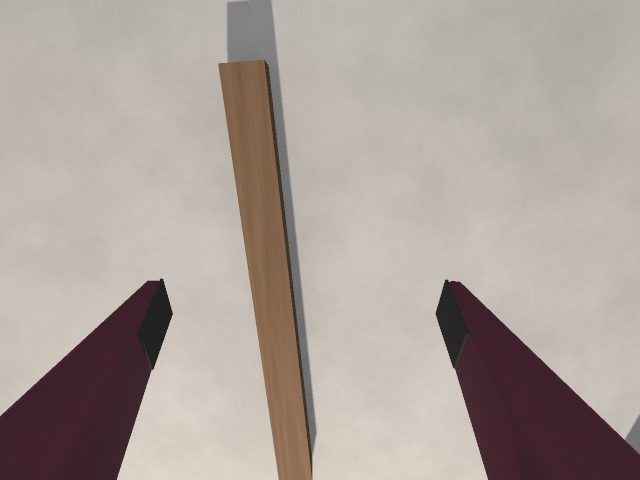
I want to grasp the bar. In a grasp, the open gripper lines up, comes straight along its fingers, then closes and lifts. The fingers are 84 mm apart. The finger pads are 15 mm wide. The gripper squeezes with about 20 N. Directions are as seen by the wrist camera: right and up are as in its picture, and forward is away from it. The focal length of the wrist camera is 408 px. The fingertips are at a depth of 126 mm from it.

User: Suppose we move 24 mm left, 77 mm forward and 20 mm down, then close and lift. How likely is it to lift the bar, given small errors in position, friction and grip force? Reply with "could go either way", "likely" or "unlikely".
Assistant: could go either way
